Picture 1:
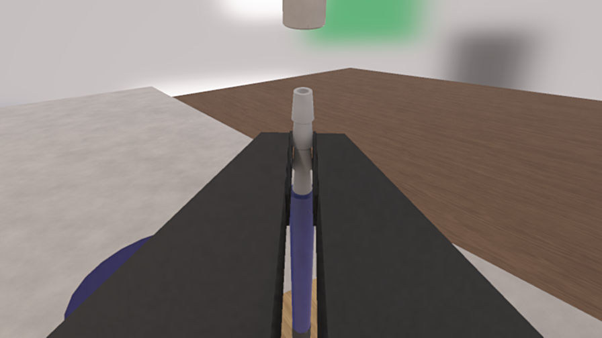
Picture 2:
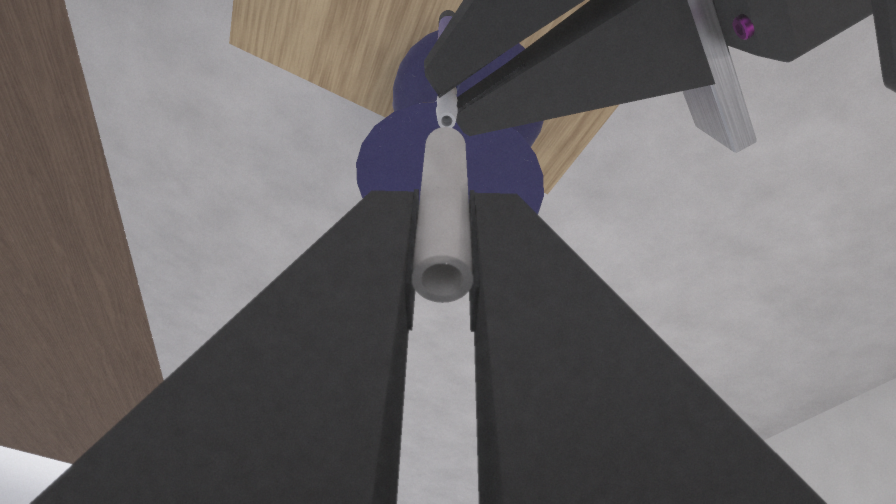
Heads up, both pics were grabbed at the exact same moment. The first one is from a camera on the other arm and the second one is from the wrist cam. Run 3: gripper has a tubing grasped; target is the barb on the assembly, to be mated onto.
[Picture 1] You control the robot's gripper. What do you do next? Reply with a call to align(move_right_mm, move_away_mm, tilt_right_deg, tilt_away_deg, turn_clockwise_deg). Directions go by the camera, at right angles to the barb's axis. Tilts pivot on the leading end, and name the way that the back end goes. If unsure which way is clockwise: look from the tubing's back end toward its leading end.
align(-0.1, -0.1, 0, 0, 0)
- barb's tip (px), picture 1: (303, 91)
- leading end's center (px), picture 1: (303, 24)
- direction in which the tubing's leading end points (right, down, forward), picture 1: [-0.01, 0.80, 0.61]
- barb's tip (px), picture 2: (446, 121)
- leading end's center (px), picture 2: (445, 145)
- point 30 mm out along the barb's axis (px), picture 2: (445, 184)
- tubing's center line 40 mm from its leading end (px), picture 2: (442, 265)
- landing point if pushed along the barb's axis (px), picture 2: (446, 120)
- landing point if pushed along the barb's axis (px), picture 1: (303, 90)
